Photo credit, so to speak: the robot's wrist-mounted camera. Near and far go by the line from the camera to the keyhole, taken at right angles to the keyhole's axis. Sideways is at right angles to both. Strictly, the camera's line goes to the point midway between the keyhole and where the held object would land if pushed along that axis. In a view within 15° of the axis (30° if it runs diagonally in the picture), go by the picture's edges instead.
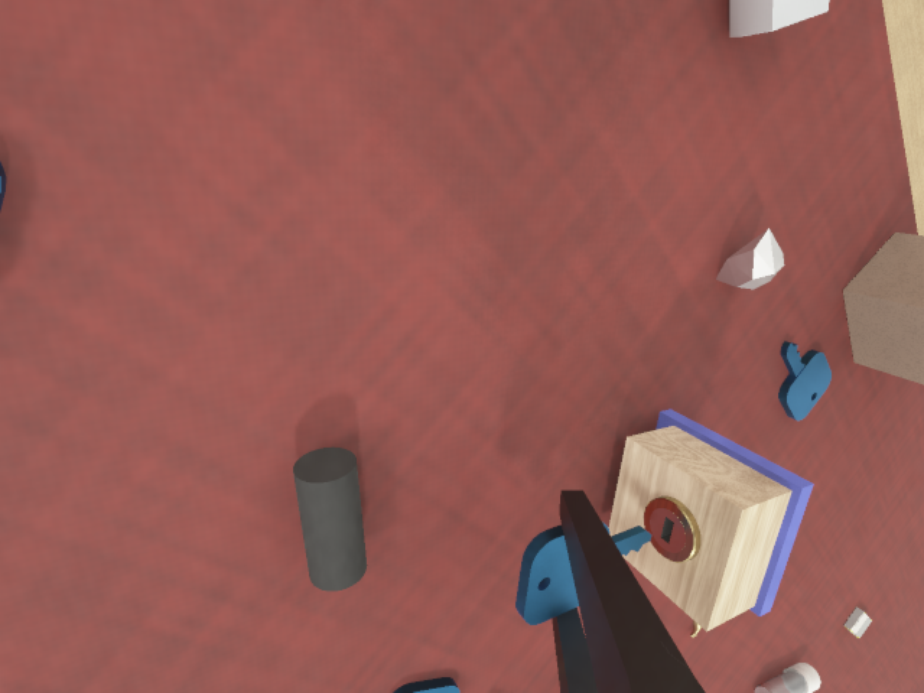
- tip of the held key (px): [647, 535]
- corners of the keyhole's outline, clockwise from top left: [665, 516], [674, 522], [669, 544], [660, 537]
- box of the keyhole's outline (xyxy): [660, 516, 674, 544]
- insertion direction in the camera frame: [0.88, -0.09, 0.47]
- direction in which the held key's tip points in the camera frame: [0.86, -0.10, 0.51]
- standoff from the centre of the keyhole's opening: 7.4 mm
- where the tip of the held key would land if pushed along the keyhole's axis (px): [664, 528]
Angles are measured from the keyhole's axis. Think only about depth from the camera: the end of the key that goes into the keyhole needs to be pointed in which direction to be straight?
Toward the camera
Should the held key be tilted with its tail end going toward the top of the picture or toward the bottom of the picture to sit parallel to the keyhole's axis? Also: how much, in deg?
up, 1°
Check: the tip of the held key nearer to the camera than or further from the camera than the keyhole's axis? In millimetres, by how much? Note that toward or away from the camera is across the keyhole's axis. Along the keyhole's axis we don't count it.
further, 0.6 mm
